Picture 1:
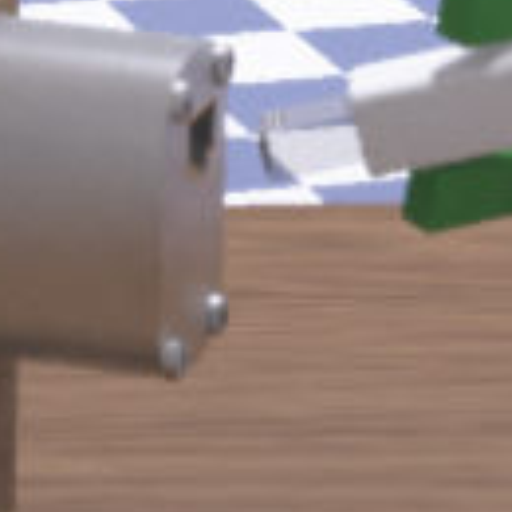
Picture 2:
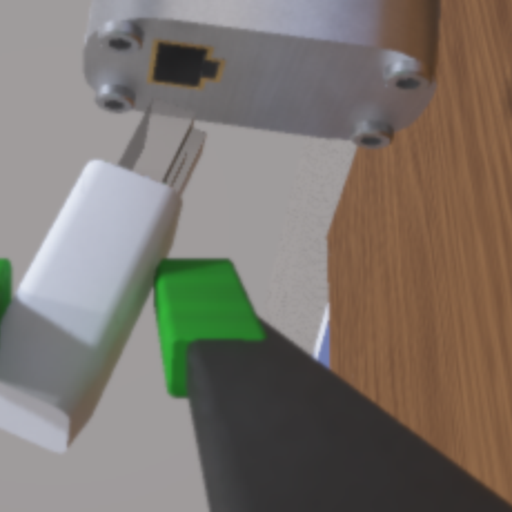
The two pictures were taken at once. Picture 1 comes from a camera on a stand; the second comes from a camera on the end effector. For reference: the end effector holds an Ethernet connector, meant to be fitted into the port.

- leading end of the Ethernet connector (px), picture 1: (263, 144)
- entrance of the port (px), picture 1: (201, 135)
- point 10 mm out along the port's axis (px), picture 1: (263, 142)
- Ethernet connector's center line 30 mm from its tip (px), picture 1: (456, 102)
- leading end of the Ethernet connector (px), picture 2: (170, 129)
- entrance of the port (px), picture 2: (179, 65)
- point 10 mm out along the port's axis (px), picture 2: (170, 125)
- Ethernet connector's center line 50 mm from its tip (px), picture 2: (25, 411)
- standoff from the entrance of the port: 10 mm
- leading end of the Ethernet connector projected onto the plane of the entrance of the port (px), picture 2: (178, 67)
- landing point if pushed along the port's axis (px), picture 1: (199, 136)

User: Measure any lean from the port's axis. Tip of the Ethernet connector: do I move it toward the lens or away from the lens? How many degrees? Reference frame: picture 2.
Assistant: Toward the lens, 15°

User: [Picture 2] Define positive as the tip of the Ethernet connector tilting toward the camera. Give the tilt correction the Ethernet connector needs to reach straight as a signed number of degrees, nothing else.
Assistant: 15

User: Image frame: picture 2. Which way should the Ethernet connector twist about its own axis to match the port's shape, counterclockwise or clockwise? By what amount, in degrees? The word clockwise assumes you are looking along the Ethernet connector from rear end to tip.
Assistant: clockwise, 1 degree

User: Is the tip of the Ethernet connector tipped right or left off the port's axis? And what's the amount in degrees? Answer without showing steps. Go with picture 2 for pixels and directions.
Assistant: right, 15 degrees

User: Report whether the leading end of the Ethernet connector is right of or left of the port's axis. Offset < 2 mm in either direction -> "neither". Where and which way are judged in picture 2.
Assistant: neither
